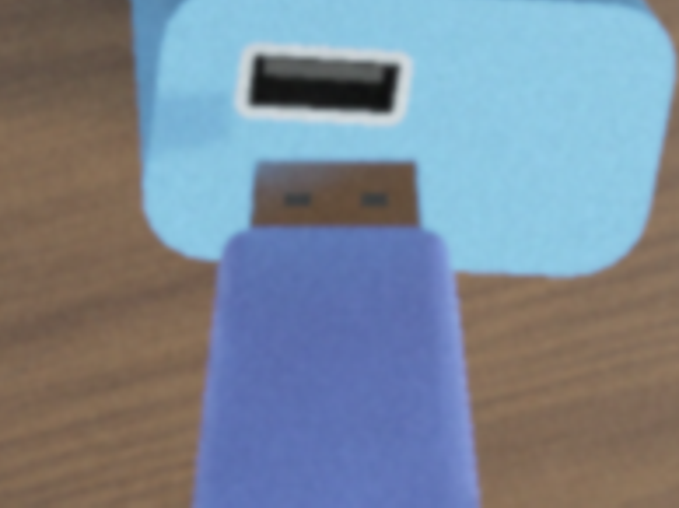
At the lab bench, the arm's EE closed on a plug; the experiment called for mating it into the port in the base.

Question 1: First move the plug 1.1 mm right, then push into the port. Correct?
Not yet. Tilt the plug's rear end 7 degrees right and 3 degrees farther from the camera, pivoting on its tip. Roll it 8 degrees clockwise, as seen from its rear end. Then make that move, and guide it straight in.
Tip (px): (336, 186)
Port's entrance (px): (324, 84)
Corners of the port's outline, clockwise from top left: (252, 52), (402, 61), (394, 115), (244, 107)
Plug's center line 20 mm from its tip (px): (336, 351)
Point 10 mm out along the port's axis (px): (340, 146)
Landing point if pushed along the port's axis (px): (310, 85)
